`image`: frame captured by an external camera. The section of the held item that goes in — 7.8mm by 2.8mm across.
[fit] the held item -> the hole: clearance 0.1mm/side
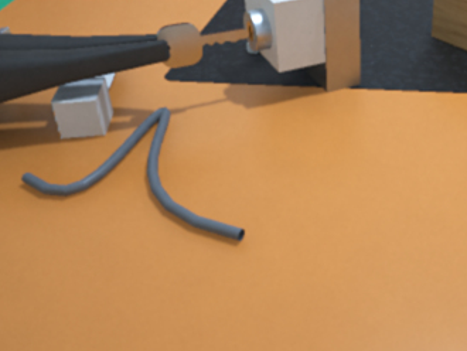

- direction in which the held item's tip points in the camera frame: [0.90, -0.22, 0.39]
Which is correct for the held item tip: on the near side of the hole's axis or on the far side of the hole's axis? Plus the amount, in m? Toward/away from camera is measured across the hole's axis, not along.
Hard to tell from this view: probably between 0.005 m to the near side and 0.010 m to the far side. A closer look or another angle would help.
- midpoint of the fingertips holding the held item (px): [169, 46]
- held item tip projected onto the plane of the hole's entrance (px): [251, 32]
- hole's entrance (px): [250, 31]
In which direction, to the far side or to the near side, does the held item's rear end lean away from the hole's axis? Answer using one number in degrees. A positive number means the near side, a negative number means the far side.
-1
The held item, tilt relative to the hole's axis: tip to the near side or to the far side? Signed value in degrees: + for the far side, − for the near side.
-1
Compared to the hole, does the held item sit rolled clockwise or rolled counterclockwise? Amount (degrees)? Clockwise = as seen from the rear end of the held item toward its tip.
Hard to tell from this view: somewhere between 10 degrees clockwise and 45 degrees counterclockwise. A closer look or another angle would help.
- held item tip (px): [248, 33]
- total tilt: 1 degree
